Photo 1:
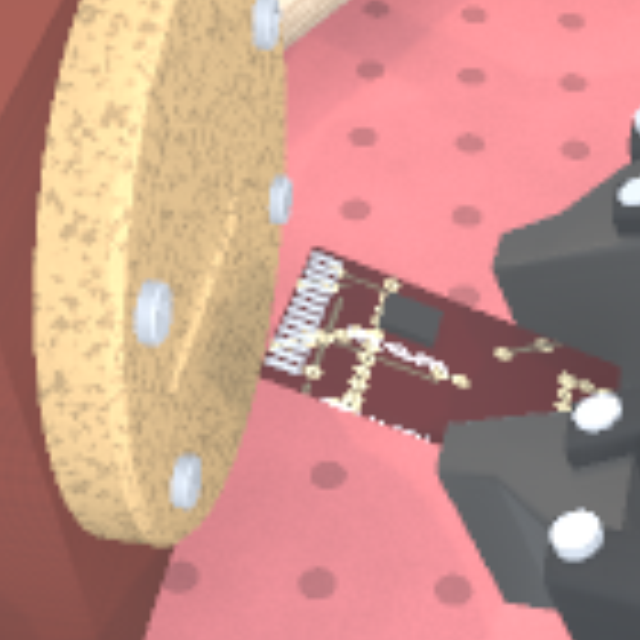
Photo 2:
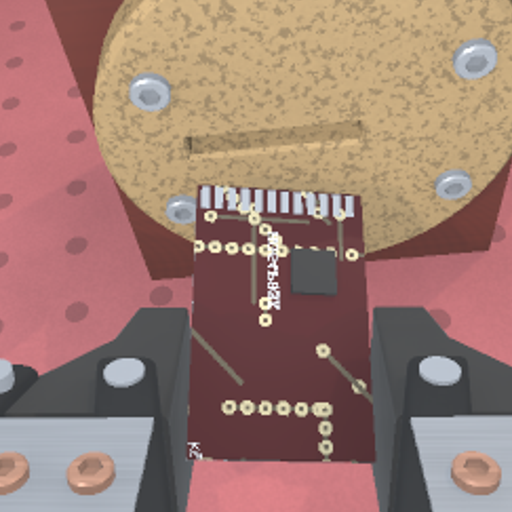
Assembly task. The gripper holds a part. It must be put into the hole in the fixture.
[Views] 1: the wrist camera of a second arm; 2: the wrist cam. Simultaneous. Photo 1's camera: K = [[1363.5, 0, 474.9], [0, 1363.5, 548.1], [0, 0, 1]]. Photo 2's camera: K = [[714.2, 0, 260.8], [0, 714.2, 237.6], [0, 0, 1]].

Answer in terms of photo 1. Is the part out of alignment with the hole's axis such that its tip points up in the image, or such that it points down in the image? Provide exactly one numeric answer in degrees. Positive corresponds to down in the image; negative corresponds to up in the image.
-13

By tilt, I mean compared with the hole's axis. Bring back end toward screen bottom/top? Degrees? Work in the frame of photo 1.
Toward screen top, 13°

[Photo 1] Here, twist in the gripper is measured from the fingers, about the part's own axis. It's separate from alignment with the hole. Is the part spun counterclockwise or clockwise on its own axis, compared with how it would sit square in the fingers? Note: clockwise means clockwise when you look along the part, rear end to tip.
clockwise

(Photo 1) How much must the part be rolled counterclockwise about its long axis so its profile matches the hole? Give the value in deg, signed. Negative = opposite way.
14

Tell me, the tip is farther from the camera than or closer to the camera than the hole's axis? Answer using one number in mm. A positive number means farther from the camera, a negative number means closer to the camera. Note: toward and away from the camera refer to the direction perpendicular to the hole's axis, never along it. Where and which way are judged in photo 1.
1.5

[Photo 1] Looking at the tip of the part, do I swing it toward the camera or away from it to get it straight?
Away

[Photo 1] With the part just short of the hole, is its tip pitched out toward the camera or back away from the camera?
Out toward the camera
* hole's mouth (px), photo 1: [205, 282]
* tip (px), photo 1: [286, 306]
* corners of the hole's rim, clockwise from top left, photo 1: [234, 185], [237, 211], [174, 387], [169, 362]
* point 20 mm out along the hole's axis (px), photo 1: [384, 308]
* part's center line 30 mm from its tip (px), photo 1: [536, 403]
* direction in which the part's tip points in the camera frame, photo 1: [-0.93, -0.34, -0.14]
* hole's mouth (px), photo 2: [275, 140]
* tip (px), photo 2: [279, 191]
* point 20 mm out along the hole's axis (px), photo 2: [282, 240]
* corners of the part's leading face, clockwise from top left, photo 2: [197, 183], [361, 194], [358, 199], [196, 188]
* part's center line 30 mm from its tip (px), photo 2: [281, 387]
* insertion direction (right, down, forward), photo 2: [-0.04, -0.79, 0.62]
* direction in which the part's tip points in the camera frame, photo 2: [0.00, -0.92, 0.39]
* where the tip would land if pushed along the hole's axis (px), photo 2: [276, 149]
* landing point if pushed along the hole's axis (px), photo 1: [207, 295]
